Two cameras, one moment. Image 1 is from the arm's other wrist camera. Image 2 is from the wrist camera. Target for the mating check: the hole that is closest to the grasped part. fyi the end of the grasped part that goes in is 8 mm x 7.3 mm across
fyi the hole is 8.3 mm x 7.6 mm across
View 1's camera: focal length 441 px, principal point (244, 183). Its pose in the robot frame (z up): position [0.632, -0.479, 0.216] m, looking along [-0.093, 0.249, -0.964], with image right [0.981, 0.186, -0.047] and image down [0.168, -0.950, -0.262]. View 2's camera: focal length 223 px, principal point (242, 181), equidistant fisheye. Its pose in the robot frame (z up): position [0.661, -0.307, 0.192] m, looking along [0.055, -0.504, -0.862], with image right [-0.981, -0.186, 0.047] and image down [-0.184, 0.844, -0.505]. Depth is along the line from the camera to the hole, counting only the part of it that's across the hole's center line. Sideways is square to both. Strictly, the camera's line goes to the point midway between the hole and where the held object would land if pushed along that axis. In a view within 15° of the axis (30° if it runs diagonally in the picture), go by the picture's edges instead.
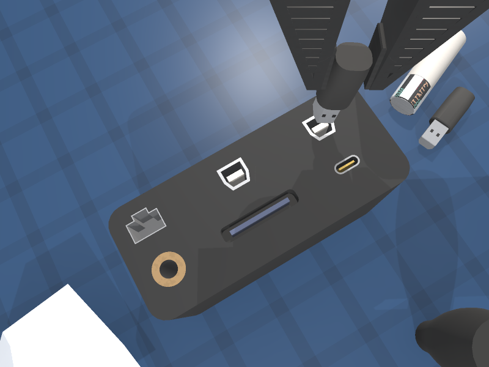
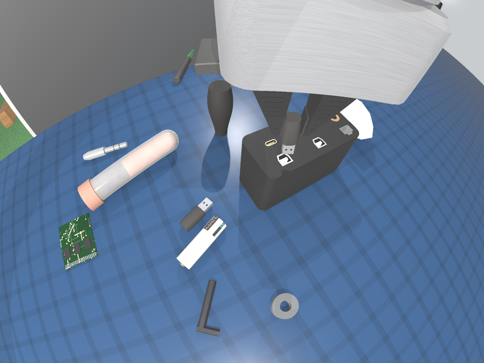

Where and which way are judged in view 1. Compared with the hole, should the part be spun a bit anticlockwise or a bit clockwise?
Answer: anticlockwise

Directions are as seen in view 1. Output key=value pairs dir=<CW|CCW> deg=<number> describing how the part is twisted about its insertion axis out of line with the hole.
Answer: dir=CW deg=30

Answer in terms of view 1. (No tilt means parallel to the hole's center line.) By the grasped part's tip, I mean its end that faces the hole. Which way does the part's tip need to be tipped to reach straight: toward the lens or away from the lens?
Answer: Away from the lens, by 6°.

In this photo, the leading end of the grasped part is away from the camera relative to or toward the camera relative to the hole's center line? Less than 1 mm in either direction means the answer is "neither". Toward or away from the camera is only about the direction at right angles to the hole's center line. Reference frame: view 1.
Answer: neither

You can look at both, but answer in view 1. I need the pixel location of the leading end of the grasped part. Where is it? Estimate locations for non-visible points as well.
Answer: (324, 114)

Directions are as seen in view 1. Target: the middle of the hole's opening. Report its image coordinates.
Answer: (320, 125)

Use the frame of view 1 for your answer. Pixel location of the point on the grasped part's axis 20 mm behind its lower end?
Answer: (339, 84)

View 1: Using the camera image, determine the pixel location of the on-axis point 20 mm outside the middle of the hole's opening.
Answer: (327, 102)

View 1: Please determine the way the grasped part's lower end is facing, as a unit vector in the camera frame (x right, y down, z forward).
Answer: [-0.07, 0.33, 0.94]

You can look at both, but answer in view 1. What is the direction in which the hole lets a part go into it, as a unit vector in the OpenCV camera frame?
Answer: [0.05, 0.26, 0.96]

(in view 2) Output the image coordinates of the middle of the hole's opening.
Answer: (284, 158)

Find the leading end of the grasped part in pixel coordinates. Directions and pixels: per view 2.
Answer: (287, 150)

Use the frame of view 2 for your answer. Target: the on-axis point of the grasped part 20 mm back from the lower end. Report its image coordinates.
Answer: (290, 132)

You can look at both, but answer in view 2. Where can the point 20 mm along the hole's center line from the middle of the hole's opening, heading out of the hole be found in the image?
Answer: (290, 141)

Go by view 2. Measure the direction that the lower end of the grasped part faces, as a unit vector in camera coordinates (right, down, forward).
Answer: [0.07, 0.44, 0.89]

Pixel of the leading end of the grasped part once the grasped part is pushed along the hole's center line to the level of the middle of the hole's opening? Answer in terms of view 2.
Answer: (284, 158)

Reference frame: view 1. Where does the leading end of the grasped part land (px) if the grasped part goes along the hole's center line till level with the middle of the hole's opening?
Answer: (320, 126)
